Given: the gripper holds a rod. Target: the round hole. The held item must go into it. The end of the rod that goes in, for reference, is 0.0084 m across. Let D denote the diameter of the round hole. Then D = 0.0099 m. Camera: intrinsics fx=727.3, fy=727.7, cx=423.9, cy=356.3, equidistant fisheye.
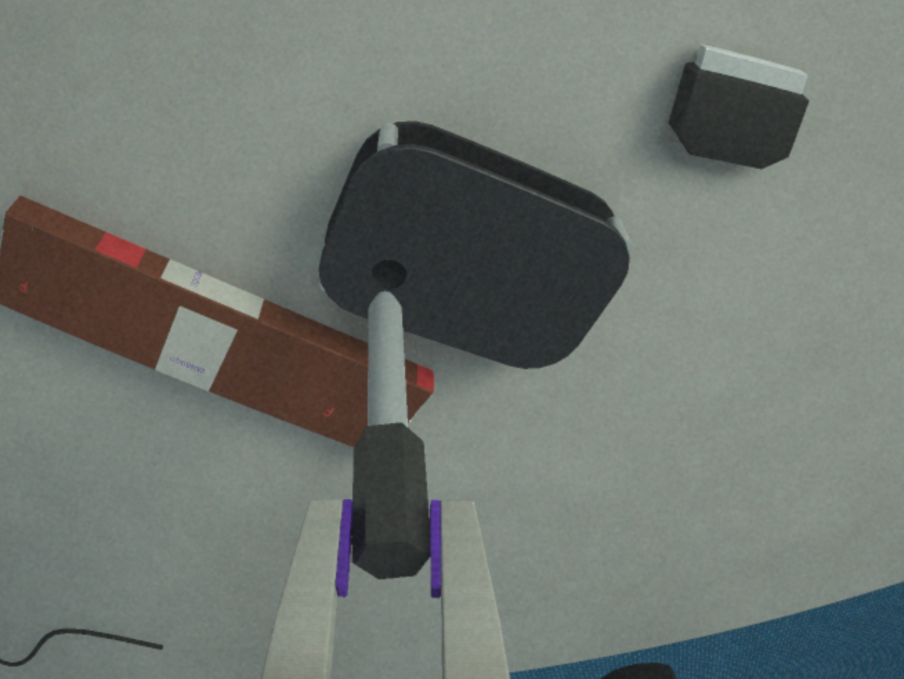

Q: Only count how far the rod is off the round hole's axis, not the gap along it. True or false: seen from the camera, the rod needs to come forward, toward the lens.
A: False

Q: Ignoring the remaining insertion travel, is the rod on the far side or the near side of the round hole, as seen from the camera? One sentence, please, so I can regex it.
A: It is on the near side.

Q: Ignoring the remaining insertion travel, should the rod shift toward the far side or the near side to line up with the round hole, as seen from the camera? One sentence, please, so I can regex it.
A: It should shift toward the far side.

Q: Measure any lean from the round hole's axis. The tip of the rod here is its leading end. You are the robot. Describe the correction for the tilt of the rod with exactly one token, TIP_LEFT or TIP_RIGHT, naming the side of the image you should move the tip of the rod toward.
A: TIP_RIGHT

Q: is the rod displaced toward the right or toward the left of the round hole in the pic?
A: toward the left
